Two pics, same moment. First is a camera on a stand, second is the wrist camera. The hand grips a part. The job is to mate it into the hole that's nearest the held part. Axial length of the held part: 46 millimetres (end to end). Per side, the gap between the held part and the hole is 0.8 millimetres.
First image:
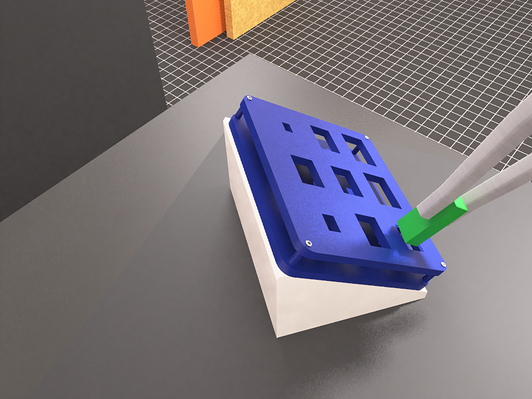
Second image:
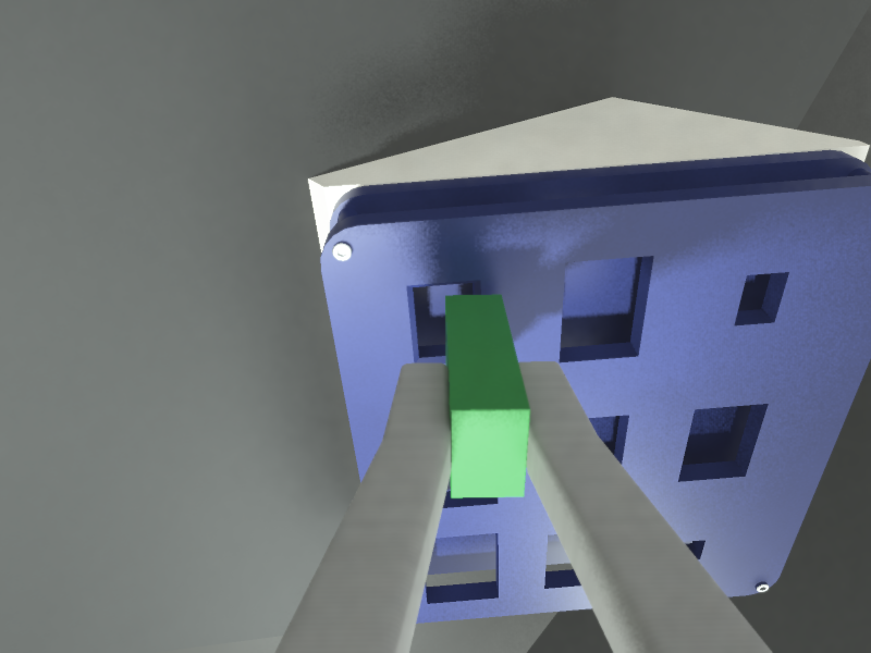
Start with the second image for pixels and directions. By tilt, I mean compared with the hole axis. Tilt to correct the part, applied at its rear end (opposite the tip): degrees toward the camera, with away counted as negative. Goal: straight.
-6°
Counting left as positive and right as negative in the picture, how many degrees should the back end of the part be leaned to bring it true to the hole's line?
-2°
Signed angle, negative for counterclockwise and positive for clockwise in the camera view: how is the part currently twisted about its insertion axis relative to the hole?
3°
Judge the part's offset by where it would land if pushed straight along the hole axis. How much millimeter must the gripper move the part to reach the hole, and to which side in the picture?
6.1 mm to the left
